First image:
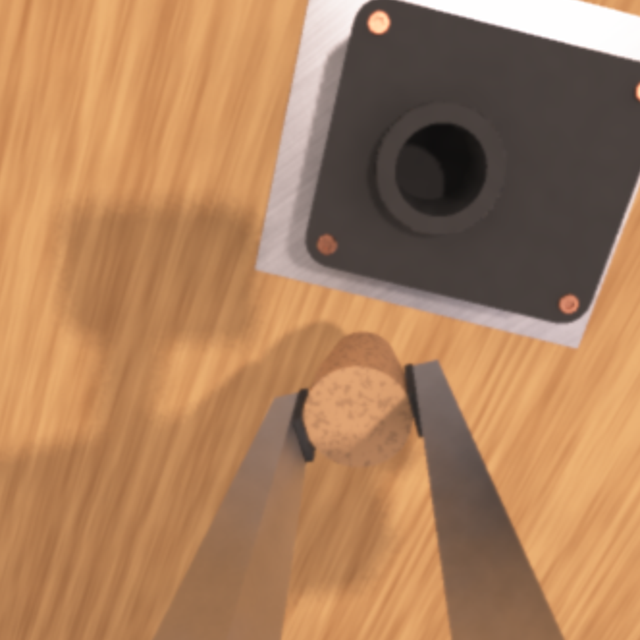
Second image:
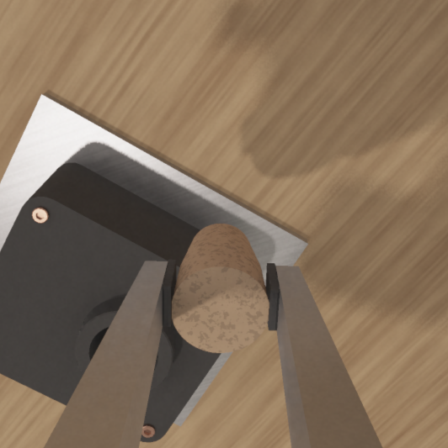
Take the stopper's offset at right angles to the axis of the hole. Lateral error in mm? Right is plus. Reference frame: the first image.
-15.9 mm

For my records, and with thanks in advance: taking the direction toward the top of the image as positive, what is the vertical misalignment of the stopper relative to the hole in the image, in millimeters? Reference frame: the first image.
-41.6 mm

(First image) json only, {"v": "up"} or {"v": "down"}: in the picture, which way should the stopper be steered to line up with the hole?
{"v": "up"}

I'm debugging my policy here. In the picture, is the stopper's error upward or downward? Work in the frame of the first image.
Downward
